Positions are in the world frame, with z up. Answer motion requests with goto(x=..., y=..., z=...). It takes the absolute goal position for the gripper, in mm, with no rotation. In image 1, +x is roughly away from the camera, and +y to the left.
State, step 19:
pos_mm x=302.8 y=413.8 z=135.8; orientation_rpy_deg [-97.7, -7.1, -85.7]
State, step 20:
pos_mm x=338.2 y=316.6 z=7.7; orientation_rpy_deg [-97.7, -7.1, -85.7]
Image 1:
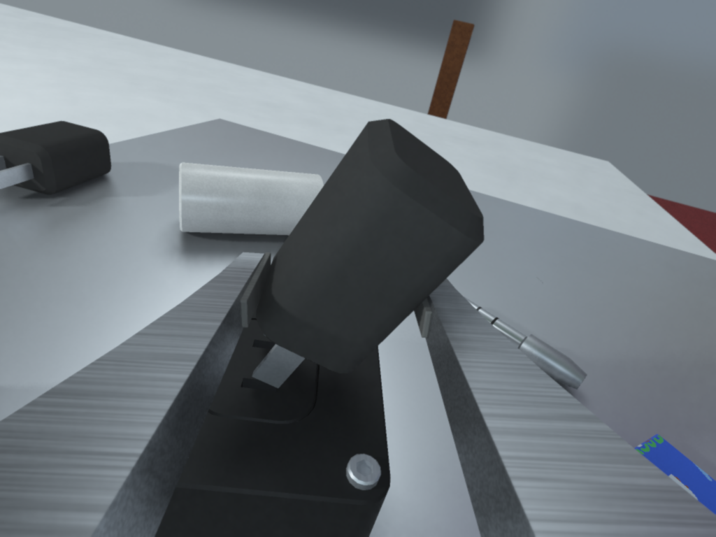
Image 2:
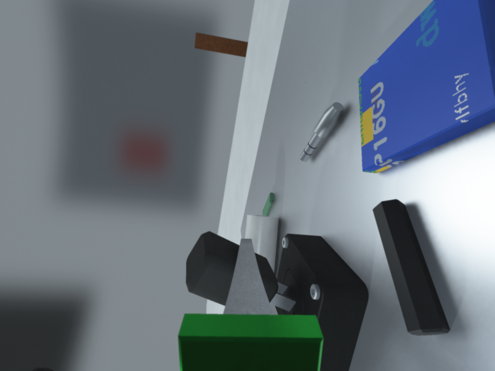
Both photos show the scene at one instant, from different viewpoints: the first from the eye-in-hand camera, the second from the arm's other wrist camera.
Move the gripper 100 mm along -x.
goto(x=238.2, y=316.6, z=7.7)
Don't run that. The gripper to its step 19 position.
goto(x=302.8, y=413.8, z=135.8)
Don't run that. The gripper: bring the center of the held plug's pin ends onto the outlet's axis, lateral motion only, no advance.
goto(x=338.0, y=317.8, z=7.7)
